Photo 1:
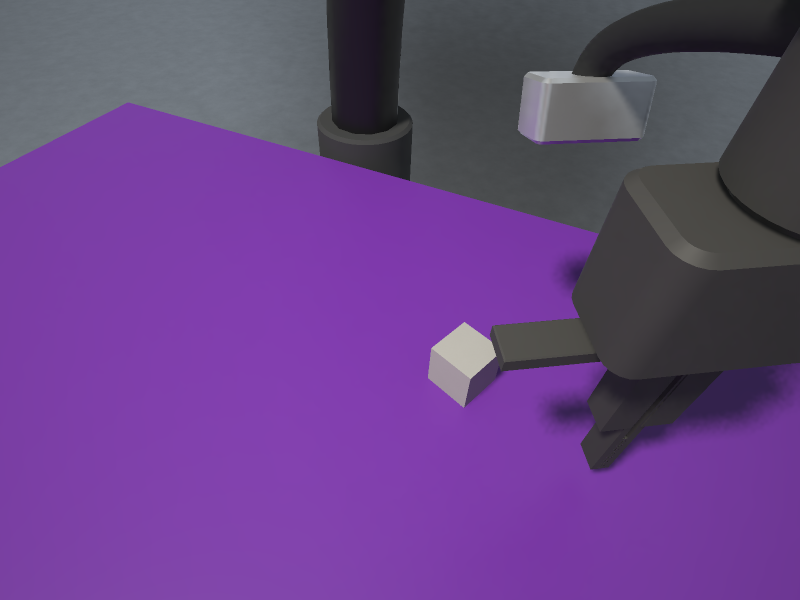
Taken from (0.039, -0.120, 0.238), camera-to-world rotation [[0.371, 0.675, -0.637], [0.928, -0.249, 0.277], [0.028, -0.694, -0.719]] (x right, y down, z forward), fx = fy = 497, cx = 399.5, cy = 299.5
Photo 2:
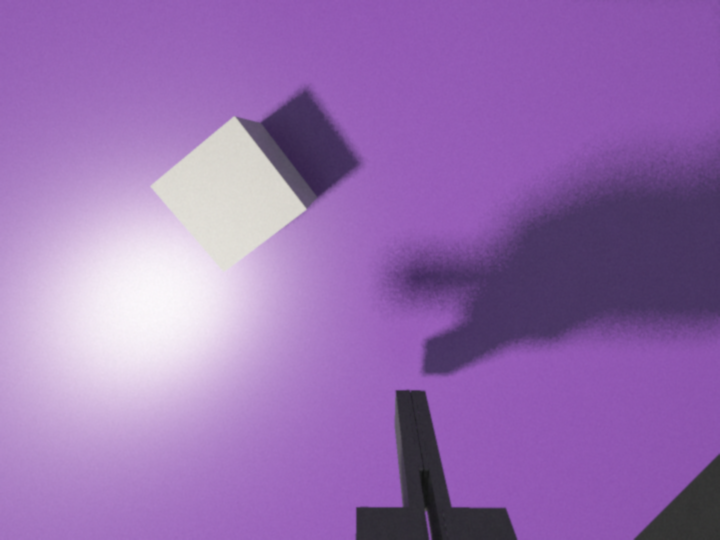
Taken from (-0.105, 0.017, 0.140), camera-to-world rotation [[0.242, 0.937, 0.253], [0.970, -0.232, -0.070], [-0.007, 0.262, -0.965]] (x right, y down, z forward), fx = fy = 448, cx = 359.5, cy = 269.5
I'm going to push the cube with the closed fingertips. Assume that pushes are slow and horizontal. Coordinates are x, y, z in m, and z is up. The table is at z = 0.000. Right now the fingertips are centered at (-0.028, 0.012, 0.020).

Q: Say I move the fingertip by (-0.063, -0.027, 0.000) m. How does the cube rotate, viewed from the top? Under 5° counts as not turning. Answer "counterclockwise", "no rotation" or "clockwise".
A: no rotation

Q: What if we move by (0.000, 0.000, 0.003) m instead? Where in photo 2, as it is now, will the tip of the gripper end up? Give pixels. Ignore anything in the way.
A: (410, 412)

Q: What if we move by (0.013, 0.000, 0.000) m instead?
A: (418, 444)

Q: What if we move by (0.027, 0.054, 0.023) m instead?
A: (643, 504)

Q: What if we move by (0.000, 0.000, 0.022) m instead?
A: (417, 454)
